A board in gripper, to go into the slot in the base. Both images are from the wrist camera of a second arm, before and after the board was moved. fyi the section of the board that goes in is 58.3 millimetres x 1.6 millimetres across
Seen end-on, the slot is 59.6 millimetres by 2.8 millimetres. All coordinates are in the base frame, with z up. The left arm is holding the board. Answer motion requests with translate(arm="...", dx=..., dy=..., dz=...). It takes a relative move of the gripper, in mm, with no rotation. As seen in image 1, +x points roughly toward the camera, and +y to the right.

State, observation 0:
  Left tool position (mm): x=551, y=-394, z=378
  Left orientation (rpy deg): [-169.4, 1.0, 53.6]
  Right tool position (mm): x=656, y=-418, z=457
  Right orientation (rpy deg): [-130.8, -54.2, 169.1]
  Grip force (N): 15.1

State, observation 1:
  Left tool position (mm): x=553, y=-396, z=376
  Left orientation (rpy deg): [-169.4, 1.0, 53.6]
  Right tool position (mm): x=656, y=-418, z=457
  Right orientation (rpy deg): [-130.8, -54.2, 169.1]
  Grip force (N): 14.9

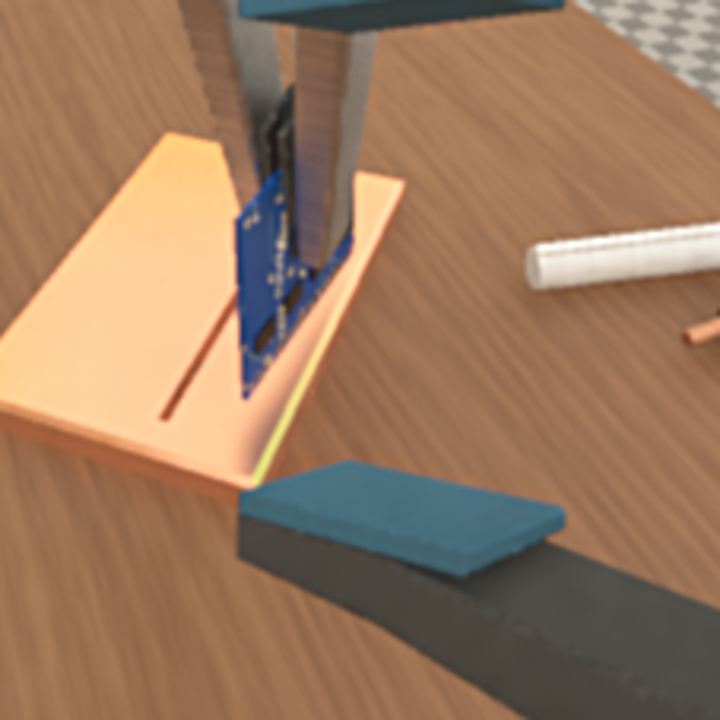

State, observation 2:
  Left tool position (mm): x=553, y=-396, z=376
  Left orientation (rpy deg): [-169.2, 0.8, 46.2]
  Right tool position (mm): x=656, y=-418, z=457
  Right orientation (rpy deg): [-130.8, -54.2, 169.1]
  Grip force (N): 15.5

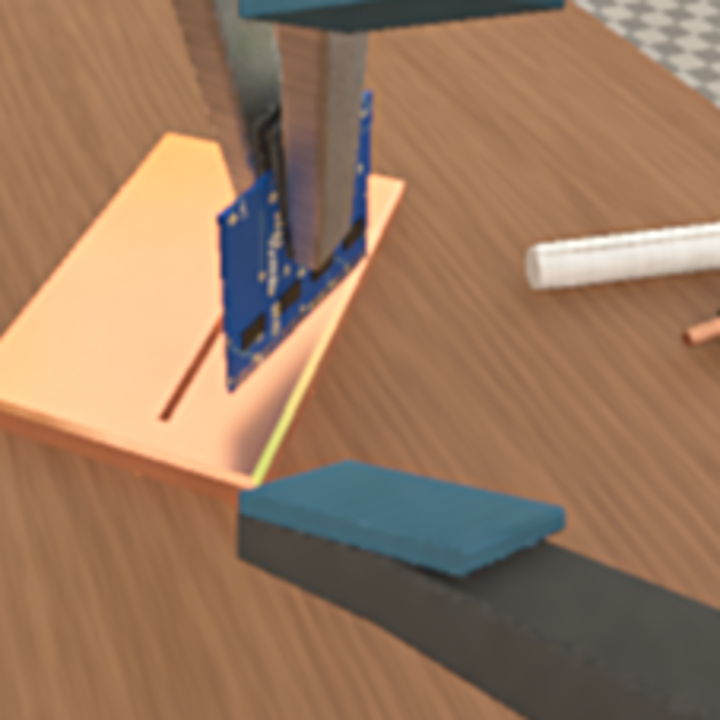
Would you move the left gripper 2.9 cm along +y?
translate(arm="left", dx=0, dy=29, dz=0)
